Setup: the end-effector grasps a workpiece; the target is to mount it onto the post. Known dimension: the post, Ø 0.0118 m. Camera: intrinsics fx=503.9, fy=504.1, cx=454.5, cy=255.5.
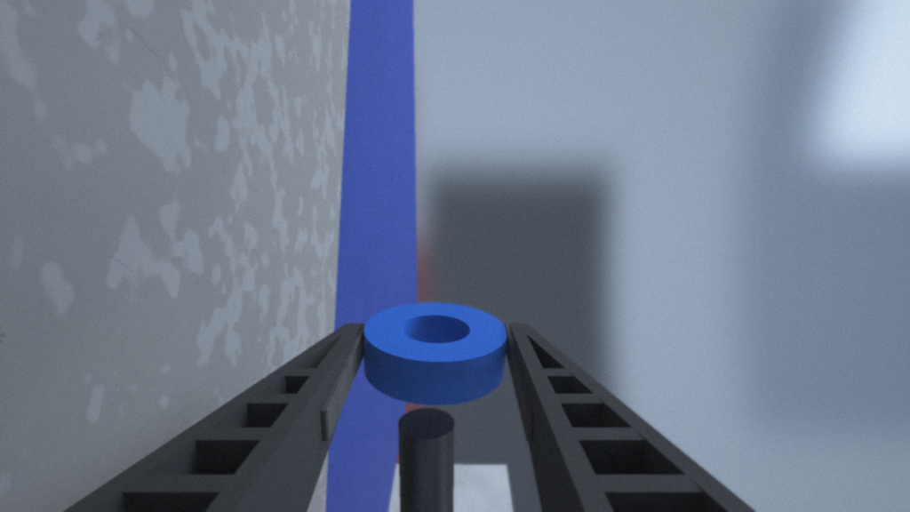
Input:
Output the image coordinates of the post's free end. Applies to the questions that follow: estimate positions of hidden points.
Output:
[426, 422]

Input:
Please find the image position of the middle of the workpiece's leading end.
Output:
[434, 367]

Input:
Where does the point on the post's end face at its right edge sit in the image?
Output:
[454, 422]

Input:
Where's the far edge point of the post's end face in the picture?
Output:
[426, 407]

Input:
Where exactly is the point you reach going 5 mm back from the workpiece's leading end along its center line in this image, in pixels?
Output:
[435, 346]

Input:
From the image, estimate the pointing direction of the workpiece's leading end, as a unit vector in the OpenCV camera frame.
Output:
[-0.04, 0.96, 0.27]

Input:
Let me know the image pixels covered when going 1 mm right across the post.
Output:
4.8

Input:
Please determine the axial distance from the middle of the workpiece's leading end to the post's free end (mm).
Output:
11 mm

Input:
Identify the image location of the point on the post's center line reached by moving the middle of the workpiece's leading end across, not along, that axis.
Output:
[426, 373]

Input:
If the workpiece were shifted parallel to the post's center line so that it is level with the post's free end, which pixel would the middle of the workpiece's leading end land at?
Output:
[434, 416]

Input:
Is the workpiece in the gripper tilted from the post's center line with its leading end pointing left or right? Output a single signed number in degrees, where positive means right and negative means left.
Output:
-2

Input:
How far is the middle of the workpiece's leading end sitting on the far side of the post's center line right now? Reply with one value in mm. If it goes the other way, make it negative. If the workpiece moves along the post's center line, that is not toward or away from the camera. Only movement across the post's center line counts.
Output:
2

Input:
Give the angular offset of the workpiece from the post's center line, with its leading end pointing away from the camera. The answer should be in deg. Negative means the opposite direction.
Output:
2

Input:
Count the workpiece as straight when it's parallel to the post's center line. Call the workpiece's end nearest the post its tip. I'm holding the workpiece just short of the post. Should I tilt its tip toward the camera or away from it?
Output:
Toward the camera.
